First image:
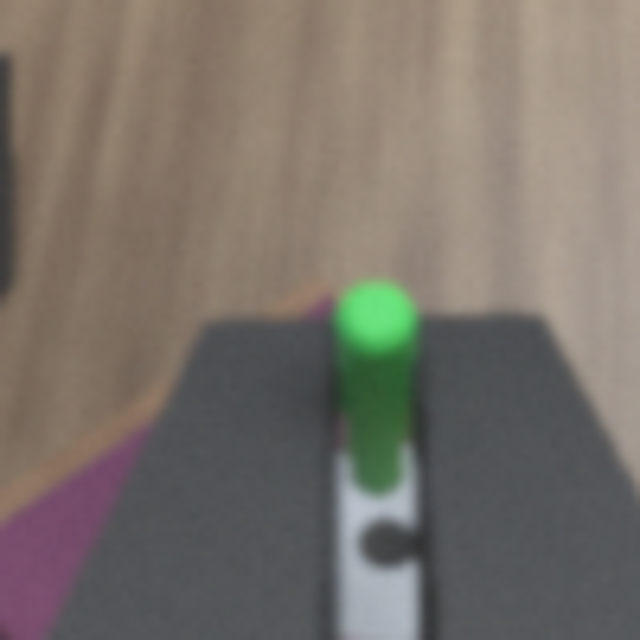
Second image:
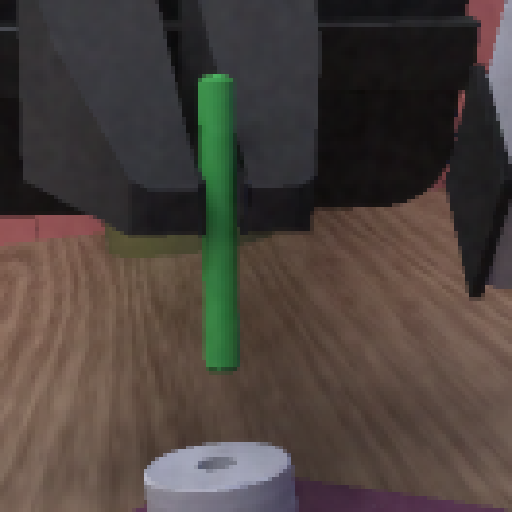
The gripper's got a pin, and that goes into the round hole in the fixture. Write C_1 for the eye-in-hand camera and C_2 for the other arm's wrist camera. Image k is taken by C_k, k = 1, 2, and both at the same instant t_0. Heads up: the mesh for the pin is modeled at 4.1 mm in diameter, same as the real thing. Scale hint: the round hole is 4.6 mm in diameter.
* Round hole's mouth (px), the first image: (387, 543)
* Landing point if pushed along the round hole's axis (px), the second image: (234, 464)
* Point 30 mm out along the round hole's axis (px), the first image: (441, 374)
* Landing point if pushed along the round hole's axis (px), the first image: (361, 527)
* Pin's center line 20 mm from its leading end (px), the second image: (218, 194)
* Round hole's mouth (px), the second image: (216, 463)
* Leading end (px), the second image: (222, 371)
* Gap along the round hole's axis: 11 mm
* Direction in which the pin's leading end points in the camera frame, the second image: [0.03, 1.00, 0.03]
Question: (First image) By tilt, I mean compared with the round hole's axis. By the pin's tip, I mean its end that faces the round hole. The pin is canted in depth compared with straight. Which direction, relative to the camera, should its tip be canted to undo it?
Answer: Toward the camera
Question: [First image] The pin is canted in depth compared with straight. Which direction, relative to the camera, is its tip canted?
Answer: Away from the camera
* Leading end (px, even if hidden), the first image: (377, 473)
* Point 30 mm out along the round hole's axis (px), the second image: (184, 206)
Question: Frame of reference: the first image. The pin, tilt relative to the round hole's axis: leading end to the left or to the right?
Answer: Right
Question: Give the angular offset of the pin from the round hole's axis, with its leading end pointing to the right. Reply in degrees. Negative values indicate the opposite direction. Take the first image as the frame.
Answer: 4
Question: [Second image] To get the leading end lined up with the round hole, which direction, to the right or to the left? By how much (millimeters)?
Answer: Left, 2 mm
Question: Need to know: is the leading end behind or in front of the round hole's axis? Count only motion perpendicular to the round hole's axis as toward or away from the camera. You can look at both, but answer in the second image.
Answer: In front
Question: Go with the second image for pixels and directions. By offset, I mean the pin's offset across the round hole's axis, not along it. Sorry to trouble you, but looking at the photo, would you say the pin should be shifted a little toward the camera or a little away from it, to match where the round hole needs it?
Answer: away
